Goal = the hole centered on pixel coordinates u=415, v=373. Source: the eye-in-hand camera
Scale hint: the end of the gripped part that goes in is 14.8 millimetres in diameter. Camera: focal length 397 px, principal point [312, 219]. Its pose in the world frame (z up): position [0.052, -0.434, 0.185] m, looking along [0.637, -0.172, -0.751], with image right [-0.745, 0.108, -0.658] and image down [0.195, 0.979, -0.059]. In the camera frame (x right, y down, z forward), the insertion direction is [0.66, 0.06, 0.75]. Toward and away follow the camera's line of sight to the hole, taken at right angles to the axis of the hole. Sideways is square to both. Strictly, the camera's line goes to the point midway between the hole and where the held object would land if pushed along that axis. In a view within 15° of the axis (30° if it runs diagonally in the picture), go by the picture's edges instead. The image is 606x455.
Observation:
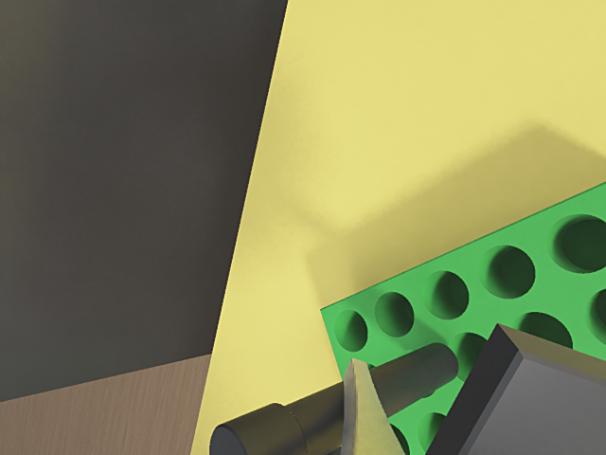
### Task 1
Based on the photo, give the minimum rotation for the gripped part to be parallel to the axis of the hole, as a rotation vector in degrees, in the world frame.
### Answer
[3, -6, 0]
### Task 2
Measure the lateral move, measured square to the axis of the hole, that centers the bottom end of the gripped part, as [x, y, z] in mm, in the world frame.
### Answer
[12.6, 5.4, 0.0]
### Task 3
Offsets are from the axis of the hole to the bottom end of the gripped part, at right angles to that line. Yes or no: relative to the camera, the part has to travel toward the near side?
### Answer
No
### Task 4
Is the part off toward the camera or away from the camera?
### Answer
toward the camera
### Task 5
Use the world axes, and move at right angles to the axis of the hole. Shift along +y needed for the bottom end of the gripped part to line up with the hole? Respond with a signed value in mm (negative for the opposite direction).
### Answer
5.4
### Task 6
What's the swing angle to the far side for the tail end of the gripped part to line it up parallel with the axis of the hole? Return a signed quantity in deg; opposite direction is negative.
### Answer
-7
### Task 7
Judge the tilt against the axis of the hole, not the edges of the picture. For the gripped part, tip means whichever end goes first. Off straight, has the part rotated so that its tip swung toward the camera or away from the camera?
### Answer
Toward the camera
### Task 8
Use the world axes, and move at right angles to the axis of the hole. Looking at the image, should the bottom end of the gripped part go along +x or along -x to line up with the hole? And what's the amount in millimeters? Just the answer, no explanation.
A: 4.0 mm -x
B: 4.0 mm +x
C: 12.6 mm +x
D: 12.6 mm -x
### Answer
C
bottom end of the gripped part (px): [440, 362]
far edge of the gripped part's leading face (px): [426, 369]
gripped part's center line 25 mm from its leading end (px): [402, 381]
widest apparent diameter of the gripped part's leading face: 43 px
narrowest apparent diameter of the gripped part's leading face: 32 px
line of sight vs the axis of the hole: 31°
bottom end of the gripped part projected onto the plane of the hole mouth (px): [443, 360]
